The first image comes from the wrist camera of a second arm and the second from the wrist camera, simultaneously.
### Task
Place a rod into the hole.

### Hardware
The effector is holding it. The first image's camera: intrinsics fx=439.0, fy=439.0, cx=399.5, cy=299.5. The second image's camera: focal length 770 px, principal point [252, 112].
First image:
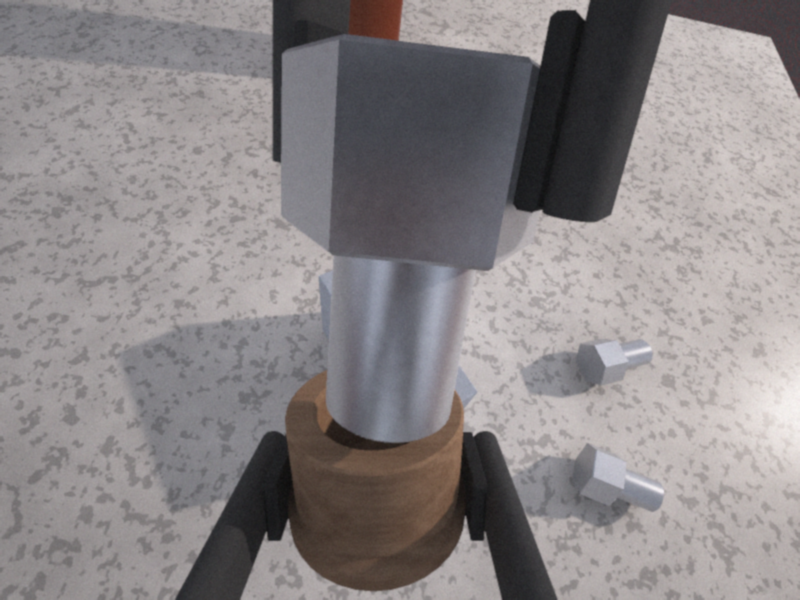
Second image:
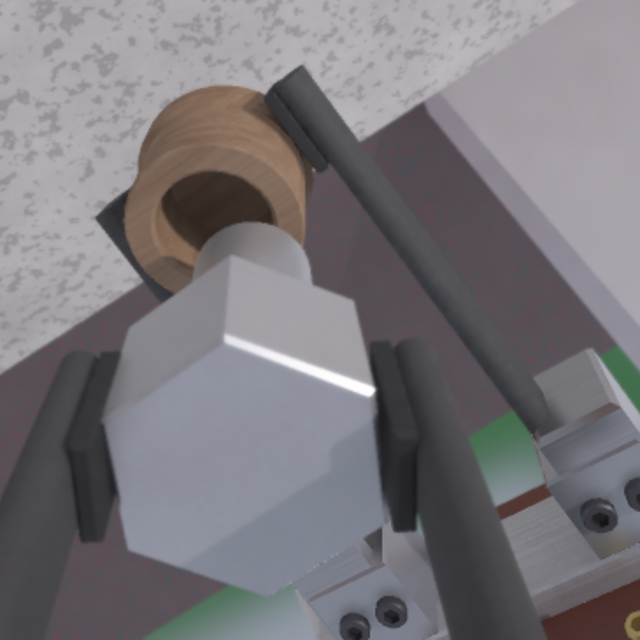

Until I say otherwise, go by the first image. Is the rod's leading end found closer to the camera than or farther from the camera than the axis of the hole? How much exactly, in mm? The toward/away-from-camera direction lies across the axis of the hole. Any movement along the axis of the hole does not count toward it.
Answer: Closer, 7.4 mm
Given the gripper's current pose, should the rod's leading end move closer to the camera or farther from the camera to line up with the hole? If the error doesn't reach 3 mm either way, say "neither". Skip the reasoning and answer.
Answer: Farther
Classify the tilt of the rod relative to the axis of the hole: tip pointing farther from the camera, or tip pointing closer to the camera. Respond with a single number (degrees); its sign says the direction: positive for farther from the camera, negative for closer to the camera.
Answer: -3
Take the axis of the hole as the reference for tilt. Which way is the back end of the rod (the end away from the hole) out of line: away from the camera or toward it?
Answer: Away from the camera
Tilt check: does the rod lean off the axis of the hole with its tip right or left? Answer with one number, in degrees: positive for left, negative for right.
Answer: 6
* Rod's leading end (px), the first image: [388, 405]
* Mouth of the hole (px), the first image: [375, 405]
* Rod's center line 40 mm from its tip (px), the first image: [424, 91]
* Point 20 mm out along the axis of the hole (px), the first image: [371, 291]
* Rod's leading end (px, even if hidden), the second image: [252, 273]
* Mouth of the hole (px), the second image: [213, 227]
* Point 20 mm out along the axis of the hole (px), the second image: [197, 304]
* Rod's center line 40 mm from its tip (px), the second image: [247, 458]
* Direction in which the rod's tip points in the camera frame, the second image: [0.01, -0.26, 0.97]
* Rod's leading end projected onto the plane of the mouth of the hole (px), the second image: [254, 253]
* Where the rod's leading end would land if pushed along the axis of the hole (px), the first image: [388, 437]
